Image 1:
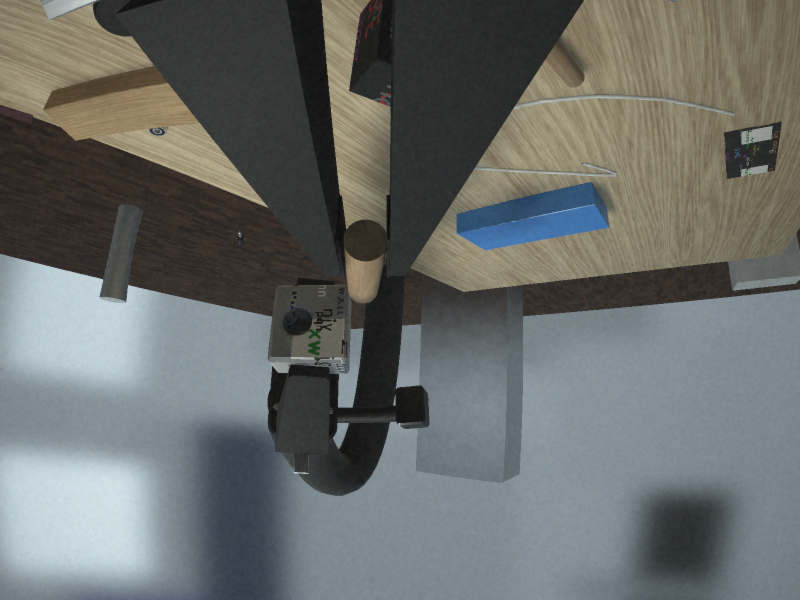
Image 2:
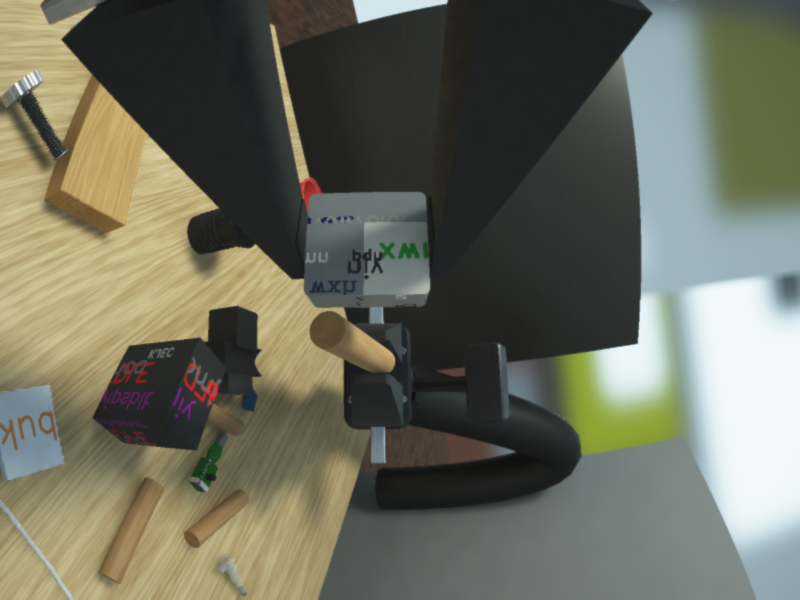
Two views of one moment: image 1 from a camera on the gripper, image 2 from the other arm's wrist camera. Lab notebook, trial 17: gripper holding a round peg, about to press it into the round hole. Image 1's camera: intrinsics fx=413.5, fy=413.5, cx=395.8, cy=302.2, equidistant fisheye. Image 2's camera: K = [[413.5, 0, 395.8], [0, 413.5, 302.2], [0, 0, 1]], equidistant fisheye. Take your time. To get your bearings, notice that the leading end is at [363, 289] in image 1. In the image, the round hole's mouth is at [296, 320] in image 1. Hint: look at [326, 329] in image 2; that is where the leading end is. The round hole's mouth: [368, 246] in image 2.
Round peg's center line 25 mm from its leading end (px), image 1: [363, 274]
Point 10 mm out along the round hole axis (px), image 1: [292, 310]
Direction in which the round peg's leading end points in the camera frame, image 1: [-0.09, 0.19, 0.98]
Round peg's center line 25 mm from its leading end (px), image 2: [352, 345]
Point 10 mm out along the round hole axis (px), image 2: [370, 256]
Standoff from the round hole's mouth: 2.0 mm
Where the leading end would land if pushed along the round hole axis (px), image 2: [326, 328]
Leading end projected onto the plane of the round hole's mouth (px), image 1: [363, 291]
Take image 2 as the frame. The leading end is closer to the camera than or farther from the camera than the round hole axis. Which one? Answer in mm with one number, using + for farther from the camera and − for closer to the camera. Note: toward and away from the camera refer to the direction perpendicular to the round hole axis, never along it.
-23.4
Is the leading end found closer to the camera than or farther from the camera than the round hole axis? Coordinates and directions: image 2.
Closer
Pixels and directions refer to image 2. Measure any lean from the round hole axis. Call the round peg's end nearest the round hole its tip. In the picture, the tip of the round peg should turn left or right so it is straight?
right
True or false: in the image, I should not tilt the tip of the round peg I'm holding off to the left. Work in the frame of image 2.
True
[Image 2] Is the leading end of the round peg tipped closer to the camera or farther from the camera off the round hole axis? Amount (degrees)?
9° farther
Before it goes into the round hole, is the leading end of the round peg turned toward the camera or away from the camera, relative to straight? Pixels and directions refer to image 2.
away
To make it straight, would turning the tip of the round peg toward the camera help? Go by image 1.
Yes
